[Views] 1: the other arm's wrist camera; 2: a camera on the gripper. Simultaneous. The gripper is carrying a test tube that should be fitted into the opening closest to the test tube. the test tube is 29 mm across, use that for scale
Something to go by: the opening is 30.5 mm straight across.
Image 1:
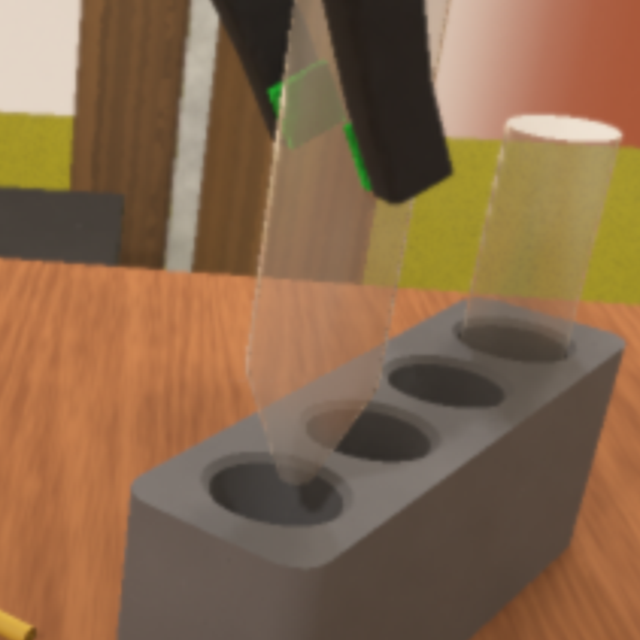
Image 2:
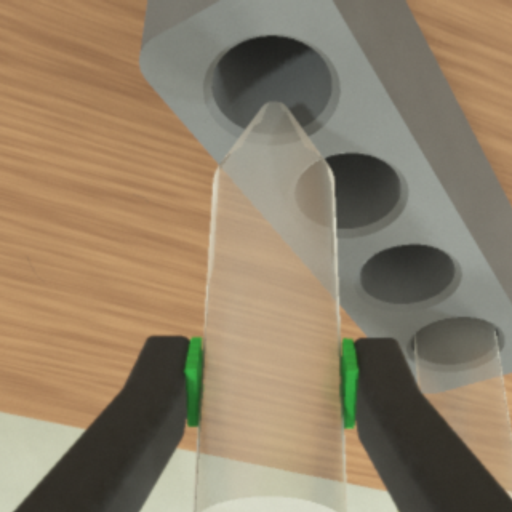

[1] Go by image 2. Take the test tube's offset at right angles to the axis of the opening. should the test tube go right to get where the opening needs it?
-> no

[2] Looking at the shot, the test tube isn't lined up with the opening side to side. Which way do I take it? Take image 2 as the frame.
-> Left

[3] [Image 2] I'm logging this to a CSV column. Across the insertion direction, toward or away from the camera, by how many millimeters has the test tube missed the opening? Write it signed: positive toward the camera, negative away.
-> -5

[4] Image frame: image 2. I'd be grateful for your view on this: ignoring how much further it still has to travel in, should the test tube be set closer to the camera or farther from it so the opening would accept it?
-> closer
